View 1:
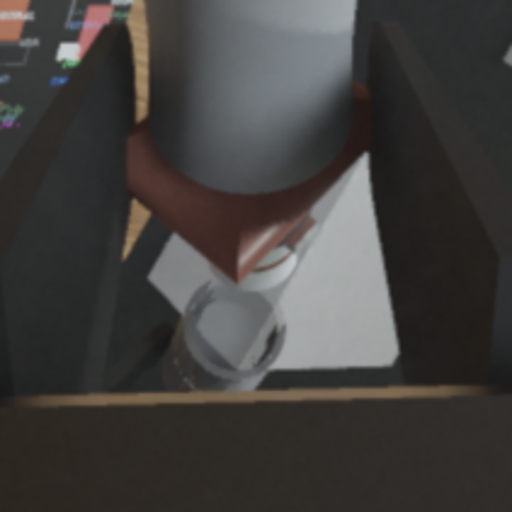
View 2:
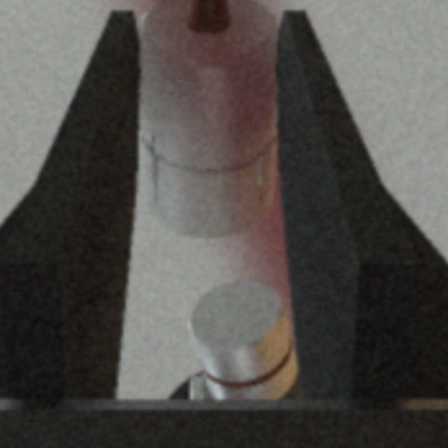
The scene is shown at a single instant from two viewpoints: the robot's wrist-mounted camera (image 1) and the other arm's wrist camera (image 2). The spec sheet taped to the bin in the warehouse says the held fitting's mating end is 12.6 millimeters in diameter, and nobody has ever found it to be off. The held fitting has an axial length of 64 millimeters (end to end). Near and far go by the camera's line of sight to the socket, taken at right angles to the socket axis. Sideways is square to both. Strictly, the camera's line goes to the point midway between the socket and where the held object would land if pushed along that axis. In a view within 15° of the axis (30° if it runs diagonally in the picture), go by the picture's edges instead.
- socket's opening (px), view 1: (235, 325)
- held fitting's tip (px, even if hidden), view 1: (251, 248)
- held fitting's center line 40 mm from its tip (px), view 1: (250, 54)
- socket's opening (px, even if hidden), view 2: (208, 193)
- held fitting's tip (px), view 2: (235, 313)
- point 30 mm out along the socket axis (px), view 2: (208, 364)
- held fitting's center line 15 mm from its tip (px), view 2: (258, 393)
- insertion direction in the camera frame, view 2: [0.00, -0.87, -0.49]
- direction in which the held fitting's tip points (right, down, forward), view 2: [-0.22, -0.88, -0.43]
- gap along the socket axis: 21.4 mm
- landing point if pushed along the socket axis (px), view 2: (237, 187)
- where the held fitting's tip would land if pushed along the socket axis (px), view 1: (223, 304)

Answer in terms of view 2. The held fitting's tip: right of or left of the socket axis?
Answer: right

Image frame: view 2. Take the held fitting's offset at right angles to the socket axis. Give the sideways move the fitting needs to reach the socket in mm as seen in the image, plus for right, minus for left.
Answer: -3.5 mm

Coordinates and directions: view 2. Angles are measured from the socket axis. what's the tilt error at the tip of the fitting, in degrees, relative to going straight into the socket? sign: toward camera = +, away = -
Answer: -3°

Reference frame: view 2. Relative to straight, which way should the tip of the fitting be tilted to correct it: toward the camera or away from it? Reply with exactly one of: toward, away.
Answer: toward

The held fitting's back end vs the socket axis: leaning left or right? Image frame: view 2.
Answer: right

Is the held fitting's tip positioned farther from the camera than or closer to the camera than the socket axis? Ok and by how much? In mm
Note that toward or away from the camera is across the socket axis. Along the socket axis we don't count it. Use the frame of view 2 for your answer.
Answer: farther, 1.1 mm
